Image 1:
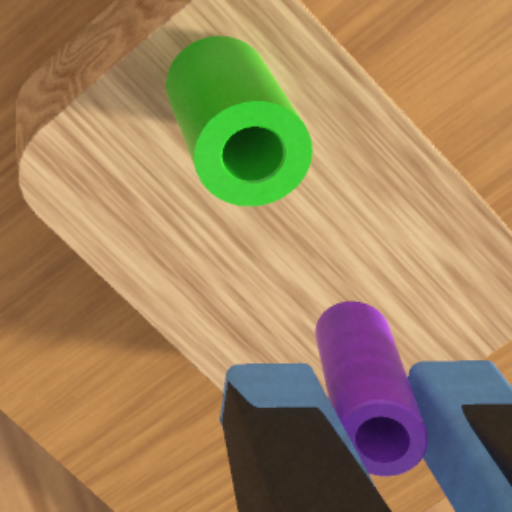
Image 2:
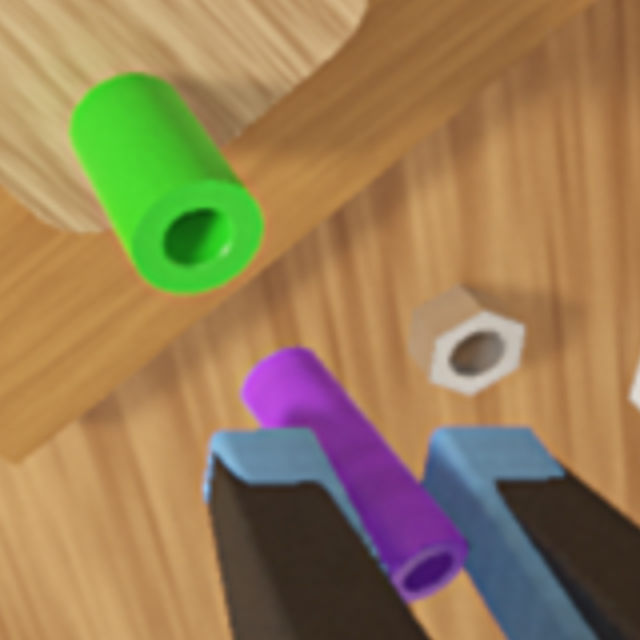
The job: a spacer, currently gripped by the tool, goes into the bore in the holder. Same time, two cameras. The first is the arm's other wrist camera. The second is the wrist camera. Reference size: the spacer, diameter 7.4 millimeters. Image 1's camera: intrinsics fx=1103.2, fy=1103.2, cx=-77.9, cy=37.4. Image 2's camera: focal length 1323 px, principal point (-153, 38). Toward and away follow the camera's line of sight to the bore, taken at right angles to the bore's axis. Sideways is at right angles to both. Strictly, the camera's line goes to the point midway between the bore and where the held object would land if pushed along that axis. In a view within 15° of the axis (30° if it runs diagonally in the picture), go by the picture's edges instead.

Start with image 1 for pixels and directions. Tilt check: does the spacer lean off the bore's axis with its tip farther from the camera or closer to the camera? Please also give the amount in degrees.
farther, 10.9 degrees

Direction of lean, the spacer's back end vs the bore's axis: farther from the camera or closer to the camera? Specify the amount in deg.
closer, 10.9 degrees

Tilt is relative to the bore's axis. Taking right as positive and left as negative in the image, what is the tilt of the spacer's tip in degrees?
5.6°

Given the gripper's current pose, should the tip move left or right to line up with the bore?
left

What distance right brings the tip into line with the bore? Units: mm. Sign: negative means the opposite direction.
-0.7

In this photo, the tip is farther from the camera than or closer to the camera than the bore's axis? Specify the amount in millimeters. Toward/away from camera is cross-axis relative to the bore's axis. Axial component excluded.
farther, 7.8 mm

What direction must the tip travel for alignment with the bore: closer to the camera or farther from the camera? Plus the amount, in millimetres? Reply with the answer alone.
closer, 7.8 mm
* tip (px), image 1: (352, 334)
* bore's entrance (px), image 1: (253, 154)
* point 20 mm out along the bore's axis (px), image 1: (292, 232)
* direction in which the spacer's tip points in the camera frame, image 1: [0.24, -0.21, 0.95]
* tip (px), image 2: (280, 378)
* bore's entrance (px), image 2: (197, 238)
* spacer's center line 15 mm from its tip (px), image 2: (388, 519)
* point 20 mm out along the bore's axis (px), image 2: (272, 359)
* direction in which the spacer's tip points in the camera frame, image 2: [-0.30, -0.53, 0.80]
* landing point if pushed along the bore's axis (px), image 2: (164, 191)
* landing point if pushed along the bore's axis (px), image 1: (282, 200)

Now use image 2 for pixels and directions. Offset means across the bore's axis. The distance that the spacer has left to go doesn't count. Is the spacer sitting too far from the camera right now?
No

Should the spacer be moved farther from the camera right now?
Yes

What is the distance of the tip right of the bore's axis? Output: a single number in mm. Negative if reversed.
-0.3
